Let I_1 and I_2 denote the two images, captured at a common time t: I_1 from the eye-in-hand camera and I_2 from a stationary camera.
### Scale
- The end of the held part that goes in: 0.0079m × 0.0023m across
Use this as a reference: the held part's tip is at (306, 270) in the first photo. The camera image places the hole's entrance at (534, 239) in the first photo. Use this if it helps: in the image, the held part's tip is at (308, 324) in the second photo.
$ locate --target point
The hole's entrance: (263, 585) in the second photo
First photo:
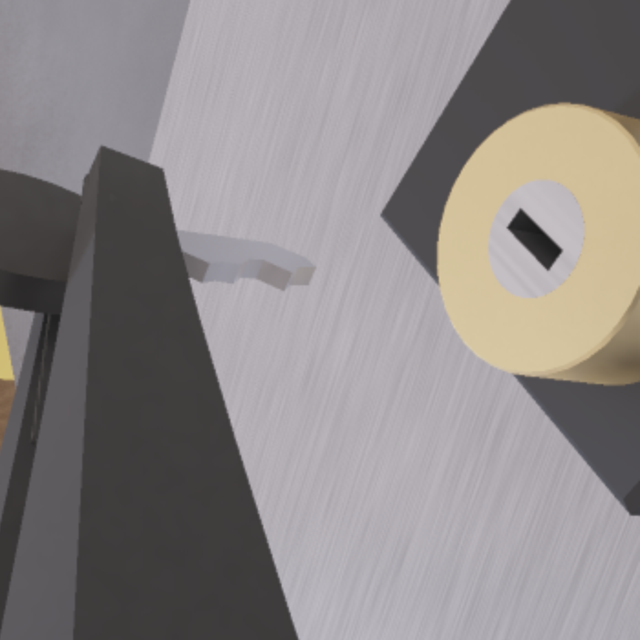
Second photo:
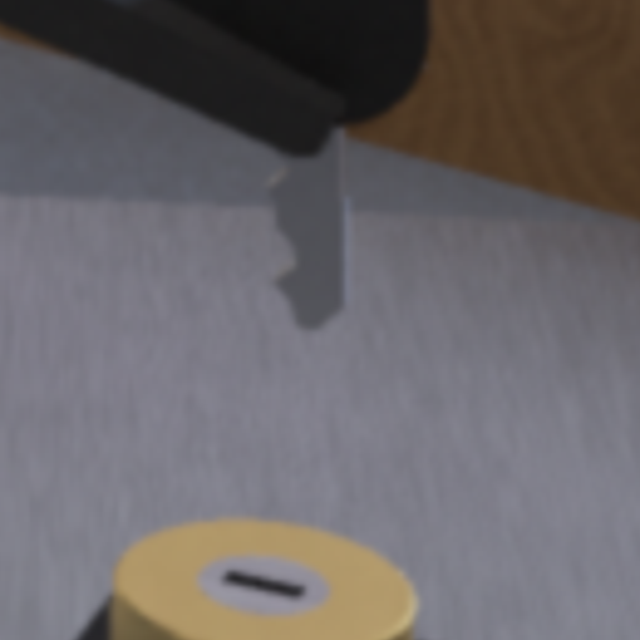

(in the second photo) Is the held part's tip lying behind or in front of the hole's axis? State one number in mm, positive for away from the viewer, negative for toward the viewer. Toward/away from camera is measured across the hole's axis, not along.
8.9
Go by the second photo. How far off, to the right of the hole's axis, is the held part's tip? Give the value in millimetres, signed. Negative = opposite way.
3.2
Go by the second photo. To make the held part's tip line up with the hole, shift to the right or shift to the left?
left
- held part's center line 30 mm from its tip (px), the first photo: (73, 241)
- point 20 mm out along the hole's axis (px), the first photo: (402, 214)
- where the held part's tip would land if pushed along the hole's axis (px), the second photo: (295, 550)
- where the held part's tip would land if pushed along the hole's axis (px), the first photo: (487, 298)
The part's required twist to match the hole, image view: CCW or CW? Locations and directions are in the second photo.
CW
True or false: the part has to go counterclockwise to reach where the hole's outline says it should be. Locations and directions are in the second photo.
False.
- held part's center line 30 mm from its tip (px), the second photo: (304, 66)
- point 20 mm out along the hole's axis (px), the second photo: (272, 417)
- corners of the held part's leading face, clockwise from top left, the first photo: (304, 256), (316, 266), (308, 285), (296, 275)
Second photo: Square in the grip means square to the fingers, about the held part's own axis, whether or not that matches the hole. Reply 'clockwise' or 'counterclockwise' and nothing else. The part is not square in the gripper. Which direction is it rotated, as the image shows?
counterclockwise
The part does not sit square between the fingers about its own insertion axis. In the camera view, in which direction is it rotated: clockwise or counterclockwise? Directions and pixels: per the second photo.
Counterclockwise
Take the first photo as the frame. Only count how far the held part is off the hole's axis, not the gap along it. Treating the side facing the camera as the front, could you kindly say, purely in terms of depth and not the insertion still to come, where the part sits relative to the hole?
Behind it
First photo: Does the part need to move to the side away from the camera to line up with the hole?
No
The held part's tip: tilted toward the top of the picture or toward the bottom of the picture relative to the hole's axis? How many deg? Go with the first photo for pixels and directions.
up, 0.8°
